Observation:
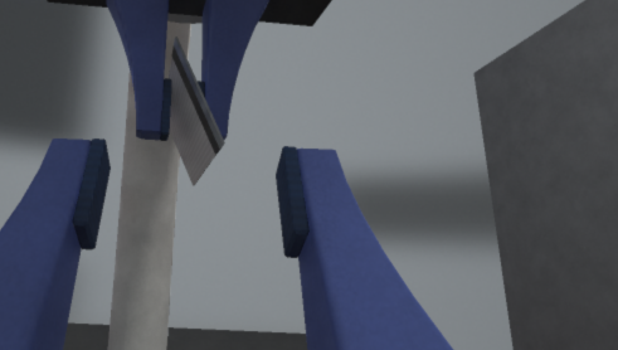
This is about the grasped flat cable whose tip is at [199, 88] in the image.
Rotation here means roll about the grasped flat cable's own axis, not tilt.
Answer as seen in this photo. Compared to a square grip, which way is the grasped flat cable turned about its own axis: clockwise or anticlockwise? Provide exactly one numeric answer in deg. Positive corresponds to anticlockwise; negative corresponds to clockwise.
25
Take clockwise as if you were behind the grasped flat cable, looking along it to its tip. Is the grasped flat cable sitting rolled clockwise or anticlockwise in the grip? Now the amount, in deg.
25° clockwise
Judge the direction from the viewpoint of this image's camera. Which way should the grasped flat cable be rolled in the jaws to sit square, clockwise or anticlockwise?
Clockwise
